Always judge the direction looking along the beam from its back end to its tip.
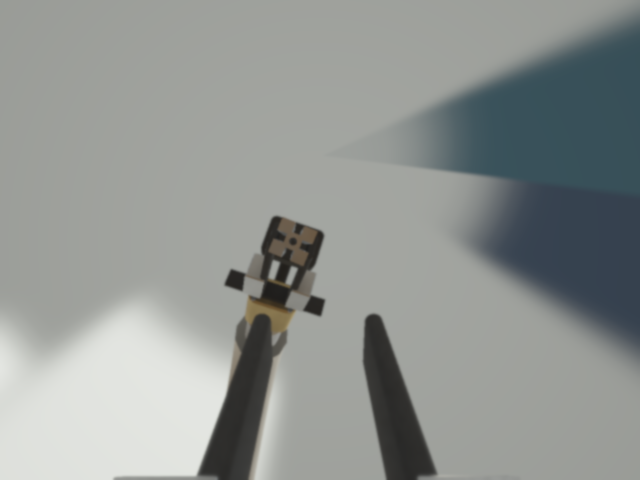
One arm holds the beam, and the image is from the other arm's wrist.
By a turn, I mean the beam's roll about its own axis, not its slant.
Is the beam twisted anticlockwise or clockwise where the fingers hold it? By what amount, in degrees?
4° anticlockwise
